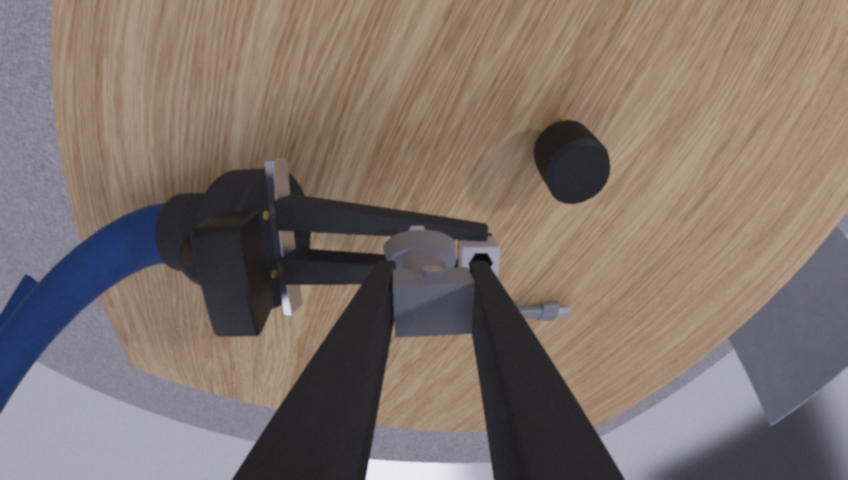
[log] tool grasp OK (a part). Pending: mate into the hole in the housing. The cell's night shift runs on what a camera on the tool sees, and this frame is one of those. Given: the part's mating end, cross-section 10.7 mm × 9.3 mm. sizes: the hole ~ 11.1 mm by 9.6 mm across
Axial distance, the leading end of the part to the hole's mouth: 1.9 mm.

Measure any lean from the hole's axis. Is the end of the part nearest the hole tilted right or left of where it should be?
left

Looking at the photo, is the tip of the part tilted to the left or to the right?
To the left.

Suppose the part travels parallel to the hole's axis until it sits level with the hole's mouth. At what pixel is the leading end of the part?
(417, 234)

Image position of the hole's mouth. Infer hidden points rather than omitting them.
(480, 263)

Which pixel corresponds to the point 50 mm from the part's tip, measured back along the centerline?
(427, 281)

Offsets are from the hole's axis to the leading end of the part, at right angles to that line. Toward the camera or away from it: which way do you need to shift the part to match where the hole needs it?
Away

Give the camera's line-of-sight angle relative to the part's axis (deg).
16°

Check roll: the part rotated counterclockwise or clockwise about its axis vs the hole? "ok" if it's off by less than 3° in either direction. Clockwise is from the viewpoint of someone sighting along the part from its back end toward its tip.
ok

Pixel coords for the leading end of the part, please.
(417, 236)
